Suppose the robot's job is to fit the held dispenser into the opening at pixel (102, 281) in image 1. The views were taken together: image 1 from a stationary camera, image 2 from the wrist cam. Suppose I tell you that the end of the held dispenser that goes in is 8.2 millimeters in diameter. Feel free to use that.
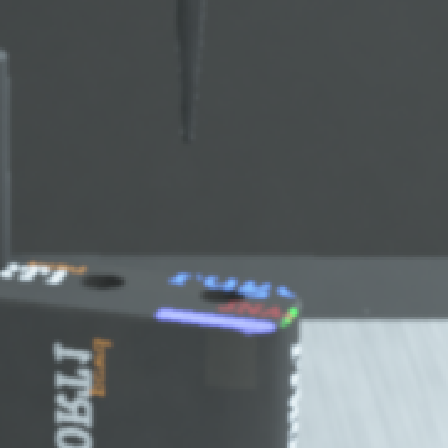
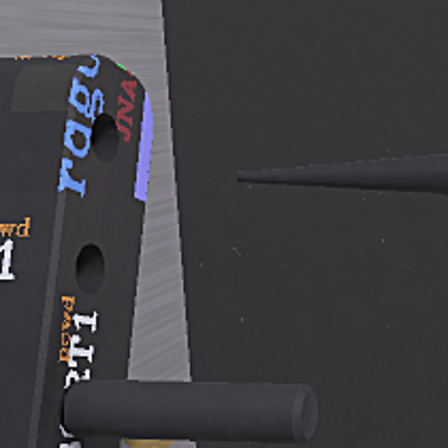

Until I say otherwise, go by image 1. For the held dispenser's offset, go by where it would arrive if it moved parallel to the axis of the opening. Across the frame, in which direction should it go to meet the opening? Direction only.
left
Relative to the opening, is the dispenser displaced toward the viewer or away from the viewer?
Toward the viewer
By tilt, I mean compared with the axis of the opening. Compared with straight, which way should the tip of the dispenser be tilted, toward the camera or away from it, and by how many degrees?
Toward the camera, 5°
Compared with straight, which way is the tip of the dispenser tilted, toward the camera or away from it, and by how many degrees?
Away from the camera, 5°
